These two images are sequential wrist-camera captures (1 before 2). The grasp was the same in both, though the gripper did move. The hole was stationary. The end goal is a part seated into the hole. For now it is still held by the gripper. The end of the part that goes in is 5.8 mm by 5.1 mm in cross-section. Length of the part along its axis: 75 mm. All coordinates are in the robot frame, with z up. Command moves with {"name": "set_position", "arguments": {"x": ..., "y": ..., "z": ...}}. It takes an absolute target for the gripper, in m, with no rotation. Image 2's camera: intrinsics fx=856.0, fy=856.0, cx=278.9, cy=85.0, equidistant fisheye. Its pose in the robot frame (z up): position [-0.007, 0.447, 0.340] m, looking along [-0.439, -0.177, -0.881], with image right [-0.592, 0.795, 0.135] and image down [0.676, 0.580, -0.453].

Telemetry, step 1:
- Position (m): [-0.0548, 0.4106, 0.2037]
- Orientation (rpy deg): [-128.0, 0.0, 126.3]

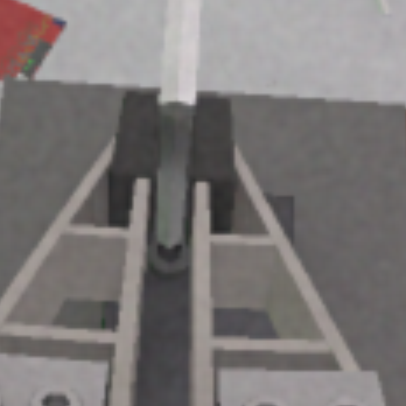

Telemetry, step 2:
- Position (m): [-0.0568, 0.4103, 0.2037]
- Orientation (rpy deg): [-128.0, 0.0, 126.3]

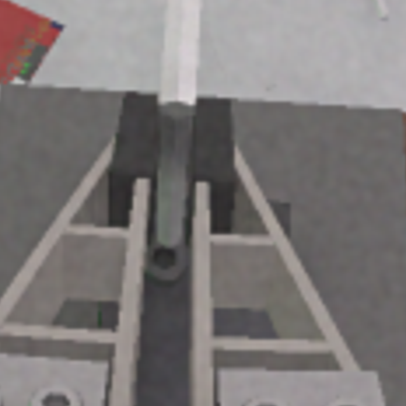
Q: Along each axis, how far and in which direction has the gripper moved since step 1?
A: [-0.0020, -0.0003, 0.0000]

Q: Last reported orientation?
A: [-128.0, 0.0, 126.3]

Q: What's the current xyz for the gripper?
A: [-0.0568, 0.4103, 0.2037]
